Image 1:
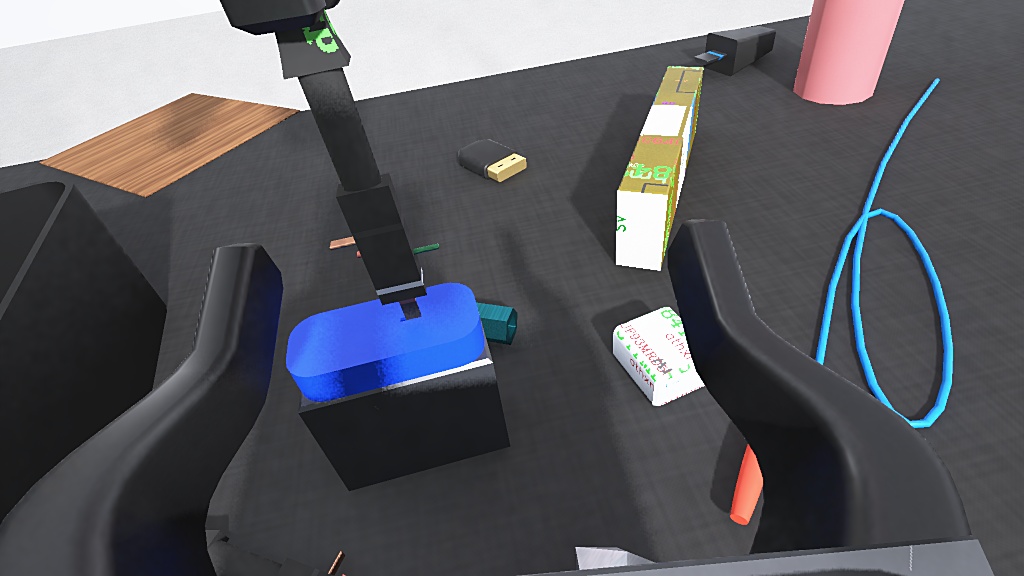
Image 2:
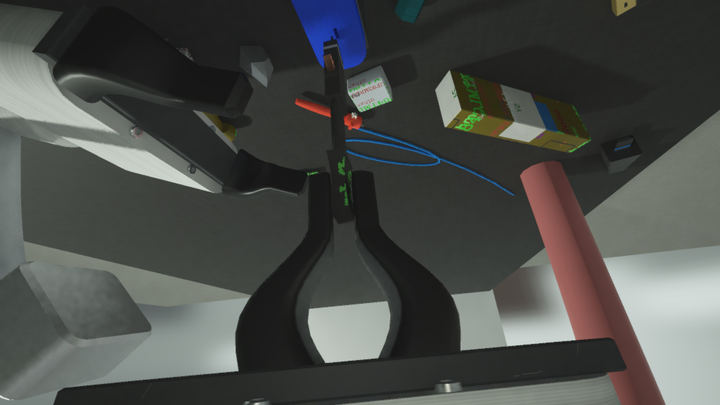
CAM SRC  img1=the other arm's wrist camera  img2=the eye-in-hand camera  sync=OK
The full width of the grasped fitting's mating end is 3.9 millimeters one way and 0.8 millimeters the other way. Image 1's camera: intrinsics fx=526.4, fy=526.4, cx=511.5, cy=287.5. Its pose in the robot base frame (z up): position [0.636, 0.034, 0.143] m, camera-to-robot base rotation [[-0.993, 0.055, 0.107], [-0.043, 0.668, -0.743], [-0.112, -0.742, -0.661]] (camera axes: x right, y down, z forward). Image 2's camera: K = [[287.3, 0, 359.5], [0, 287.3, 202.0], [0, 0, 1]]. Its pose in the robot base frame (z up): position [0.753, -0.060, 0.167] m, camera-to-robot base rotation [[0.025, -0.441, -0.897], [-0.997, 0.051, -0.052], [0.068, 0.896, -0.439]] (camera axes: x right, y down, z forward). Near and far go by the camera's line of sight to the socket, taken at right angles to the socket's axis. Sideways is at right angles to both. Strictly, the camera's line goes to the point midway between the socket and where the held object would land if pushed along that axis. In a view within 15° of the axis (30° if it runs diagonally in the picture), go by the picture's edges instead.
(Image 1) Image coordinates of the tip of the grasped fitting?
[413, 317]
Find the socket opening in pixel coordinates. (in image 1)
[409, 317]
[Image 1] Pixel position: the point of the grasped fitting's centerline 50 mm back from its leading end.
[342, 130]
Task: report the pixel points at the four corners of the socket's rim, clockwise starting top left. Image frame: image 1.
[400, 318], [417, 314], [417, 317], [400, 321]
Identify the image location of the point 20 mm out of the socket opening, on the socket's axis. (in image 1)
[388, 256]
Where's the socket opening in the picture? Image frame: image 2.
[336, 33]
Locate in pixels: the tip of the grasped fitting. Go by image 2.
[332, 40]
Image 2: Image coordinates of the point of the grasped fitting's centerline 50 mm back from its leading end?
[338, 131]
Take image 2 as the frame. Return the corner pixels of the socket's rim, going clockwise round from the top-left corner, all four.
[333, 28], [336, 27], [339, 37], [336, 38]
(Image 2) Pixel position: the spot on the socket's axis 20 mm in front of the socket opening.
[338, 66]
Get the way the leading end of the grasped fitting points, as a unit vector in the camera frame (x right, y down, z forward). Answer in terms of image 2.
[-0.08, -0.88, 0.47]
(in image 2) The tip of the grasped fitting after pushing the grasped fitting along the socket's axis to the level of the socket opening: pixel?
[332, 38]
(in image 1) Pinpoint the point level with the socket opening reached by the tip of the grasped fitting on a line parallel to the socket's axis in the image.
[415, 321]
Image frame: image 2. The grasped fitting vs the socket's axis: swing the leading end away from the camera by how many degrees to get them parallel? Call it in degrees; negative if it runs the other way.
-2
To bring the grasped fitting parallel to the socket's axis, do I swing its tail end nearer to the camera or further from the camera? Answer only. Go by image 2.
further
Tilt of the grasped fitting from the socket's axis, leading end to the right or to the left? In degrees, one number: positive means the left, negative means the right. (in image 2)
1
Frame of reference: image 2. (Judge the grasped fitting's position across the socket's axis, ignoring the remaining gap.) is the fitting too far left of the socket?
yes
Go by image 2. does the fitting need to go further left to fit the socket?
no
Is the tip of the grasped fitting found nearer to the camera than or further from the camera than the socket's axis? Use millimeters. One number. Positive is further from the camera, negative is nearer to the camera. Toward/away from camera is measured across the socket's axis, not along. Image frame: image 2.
2.0
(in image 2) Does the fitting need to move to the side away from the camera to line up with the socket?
No
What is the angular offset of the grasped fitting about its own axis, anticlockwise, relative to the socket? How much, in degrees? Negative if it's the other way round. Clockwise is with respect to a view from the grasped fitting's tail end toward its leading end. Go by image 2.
-4
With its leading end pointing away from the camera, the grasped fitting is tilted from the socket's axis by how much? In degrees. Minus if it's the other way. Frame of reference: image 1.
-2
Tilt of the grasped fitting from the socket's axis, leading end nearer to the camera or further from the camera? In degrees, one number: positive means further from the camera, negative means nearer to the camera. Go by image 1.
-2
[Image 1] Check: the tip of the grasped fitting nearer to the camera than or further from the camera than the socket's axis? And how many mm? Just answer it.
nearer, 2.2 mm
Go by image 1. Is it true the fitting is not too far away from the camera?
Yes
